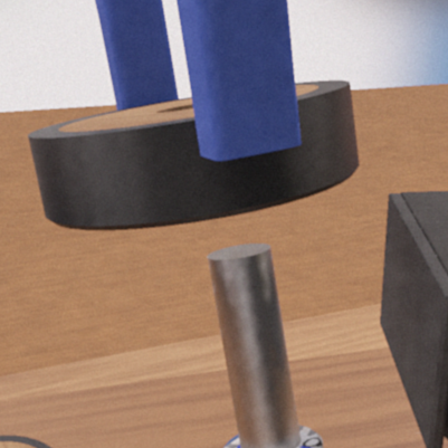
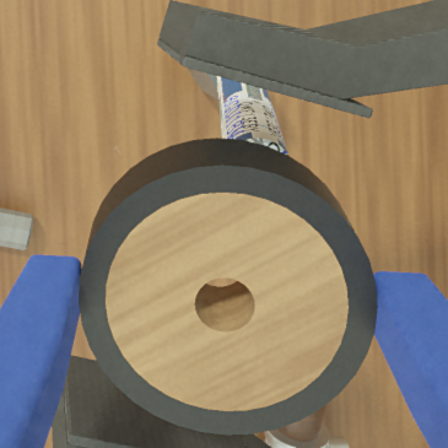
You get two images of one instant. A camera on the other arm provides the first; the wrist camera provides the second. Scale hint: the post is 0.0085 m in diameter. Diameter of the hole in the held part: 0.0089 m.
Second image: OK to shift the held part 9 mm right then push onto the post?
Not yet. Tilt the held part's back end 3 degrees left, pivoting on its leading end. Then make that move, and guide it straight on.
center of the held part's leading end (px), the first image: (201, 190)
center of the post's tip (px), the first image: (238, 251)
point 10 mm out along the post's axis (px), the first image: (226, 176)
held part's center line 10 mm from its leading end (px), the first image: (189, 119)
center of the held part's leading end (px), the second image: (219, 262)
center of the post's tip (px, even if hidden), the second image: (271, 235)
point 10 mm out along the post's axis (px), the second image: (278, 266)
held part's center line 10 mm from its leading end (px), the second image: (223, 298)
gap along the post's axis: 8 mm
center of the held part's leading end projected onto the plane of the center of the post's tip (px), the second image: (217, 238)
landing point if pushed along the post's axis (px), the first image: (210, 243)
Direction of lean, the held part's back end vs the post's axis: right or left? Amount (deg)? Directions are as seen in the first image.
right, 1 degree
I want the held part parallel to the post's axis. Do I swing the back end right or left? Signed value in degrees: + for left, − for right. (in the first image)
1
